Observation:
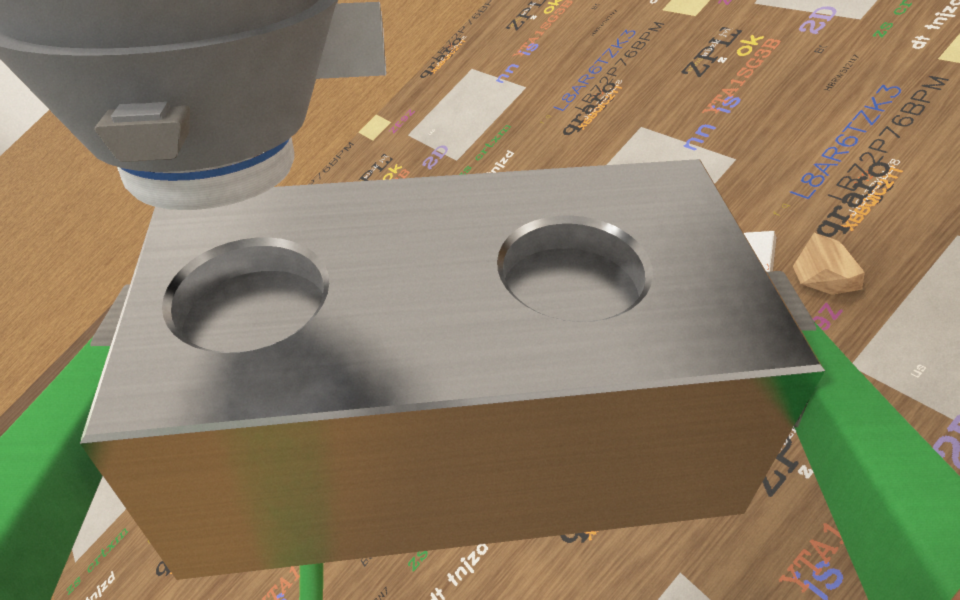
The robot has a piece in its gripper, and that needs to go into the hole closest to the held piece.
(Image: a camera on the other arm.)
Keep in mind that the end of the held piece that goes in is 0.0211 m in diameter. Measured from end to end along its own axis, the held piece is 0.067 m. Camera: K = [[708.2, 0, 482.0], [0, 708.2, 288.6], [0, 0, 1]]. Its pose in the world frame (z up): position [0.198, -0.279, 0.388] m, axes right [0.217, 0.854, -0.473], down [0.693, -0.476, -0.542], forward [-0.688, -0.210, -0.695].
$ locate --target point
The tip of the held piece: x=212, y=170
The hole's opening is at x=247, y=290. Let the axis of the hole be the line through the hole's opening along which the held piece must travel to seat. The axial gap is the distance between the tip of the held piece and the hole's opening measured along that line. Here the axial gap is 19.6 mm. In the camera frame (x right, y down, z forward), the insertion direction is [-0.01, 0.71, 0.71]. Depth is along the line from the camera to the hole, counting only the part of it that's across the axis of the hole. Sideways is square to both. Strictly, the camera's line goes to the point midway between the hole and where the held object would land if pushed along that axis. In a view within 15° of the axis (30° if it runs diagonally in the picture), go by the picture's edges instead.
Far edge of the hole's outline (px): x=233, y=245
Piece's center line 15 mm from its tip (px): x=182, y=54
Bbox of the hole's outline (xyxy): [169, 241, 322, 347]
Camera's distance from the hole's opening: 10.9 cm
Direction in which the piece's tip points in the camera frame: [0.01, 0.80, 0.60]
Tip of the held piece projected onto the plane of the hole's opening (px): x=246, y=279
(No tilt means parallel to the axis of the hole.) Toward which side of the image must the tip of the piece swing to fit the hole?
Right
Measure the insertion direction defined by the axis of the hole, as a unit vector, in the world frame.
[0.00, -0.49, -0.87]
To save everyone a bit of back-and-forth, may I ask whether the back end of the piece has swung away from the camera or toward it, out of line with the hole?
Away
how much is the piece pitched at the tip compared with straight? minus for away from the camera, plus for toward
+8°
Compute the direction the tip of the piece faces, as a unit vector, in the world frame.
[0.15, -0.50, -0.85]
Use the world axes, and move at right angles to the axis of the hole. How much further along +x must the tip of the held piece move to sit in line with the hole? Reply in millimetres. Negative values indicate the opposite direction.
2.3
